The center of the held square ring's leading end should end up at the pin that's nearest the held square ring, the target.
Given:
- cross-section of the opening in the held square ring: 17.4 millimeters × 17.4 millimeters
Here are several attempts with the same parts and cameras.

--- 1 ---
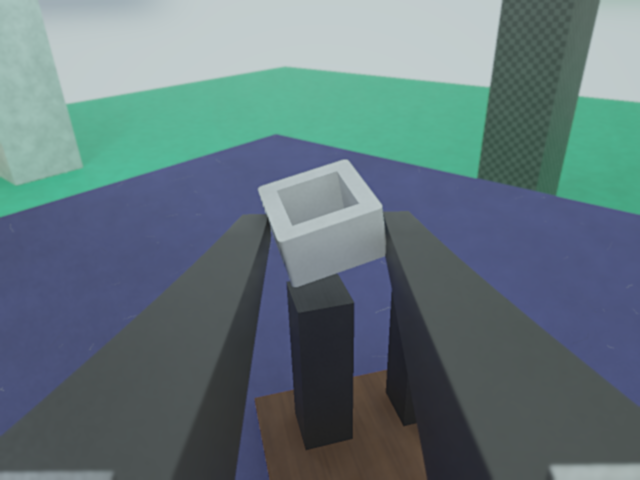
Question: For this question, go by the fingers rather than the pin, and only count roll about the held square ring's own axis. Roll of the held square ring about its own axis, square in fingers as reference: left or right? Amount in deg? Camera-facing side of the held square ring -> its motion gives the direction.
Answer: right, 16.9 degrees
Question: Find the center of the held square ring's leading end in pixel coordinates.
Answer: (326, 242)
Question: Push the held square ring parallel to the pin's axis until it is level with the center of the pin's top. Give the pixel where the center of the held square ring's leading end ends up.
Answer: (327, 289)
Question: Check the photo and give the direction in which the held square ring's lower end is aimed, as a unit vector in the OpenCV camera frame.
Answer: [0.18, 0.75, 0.63]

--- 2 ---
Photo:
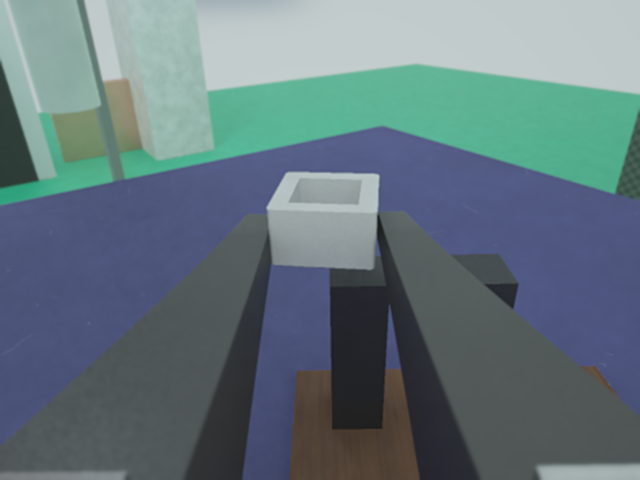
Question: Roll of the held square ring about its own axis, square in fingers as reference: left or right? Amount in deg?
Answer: left, 7.3 degrees
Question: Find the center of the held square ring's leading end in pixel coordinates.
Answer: (327, 243)
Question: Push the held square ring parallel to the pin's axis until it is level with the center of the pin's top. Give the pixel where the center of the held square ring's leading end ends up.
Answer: (328, 272)
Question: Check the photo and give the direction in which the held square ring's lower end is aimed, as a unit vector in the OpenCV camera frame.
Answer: [0.02, 0.88, 0.47]

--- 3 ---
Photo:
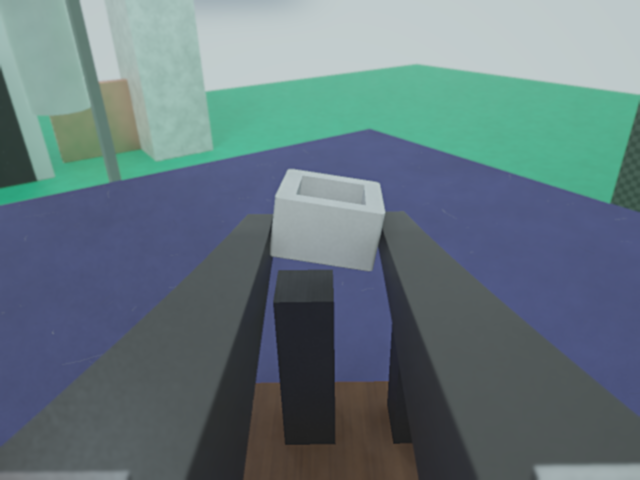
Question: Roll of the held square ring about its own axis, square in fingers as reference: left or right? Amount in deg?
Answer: left, 3.3 degrees
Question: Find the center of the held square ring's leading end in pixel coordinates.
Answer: (323, 243)
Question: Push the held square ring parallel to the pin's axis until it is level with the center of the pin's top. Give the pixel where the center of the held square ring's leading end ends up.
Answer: (324, 278)
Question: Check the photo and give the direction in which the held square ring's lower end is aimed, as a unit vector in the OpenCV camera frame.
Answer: [-0.14, 0.91, 0.40]

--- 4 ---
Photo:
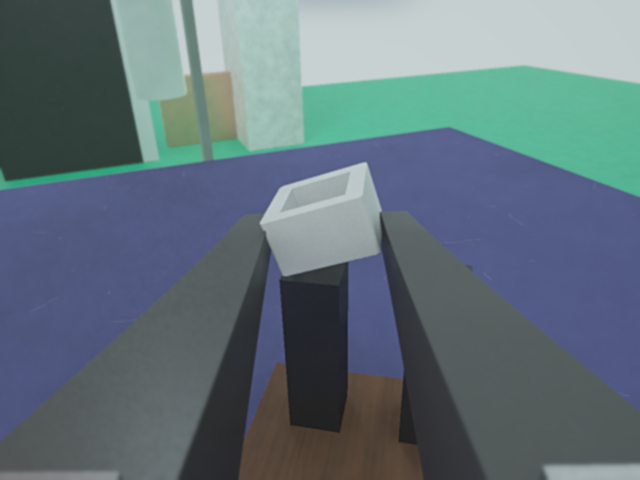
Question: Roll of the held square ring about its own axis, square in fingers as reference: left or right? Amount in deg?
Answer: left, 7.6 degrees
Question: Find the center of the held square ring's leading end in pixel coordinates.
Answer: (335, 242)
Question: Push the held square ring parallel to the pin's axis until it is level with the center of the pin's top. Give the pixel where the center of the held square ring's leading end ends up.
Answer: (335, 264)
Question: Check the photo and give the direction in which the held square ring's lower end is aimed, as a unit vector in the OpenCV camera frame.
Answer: [0.33, 0.86, 0.39]
